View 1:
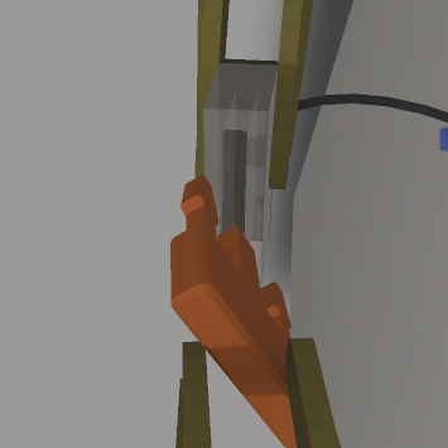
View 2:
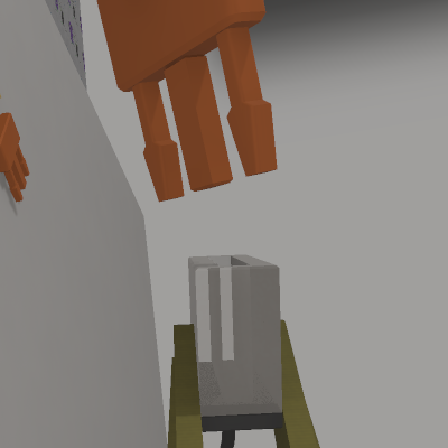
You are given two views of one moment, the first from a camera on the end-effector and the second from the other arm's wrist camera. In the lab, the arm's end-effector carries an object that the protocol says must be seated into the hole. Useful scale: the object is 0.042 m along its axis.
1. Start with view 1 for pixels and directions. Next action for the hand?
Swing the object's rear end 10.5° left and 2.4° away from the camera, pivoting on its leading end. Roll it 30.5° clockwise, as seen from its rear end. Move the object 1.9 mm left and 1.5 mm away from the camera. Then push it straight in.
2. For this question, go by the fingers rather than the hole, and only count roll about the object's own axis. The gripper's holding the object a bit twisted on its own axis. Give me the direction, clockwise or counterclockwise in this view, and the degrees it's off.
Counterclockwise, 30.5°
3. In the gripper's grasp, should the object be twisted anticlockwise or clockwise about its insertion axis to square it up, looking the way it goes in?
Clockwise
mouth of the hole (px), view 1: [233, 211]
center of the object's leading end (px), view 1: [236, 241]
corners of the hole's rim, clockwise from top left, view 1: [222, 129], [247, 130], [243, 282], [221, 280]
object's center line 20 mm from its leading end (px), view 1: [243, 300]
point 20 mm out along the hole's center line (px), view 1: [221, 263]
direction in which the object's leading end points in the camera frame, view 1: [-0.03, -0.68, 0.73]
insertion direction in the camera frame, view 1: [0.16, -0.68, 0.72]
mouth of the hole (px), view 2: [225, 260]
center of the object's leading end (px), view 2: [212, 187]
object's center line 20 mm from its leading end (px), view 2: [187, 76]
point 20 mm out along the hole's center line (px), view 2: [222, 151]
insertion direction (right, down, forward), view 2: [0.04, 0.99, 0.15]
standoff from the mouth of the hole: 13.5 mm
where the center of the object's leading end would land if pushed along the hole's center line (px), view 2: [214, 261]
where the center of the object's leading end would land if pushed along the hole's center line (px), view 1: [243, 207]
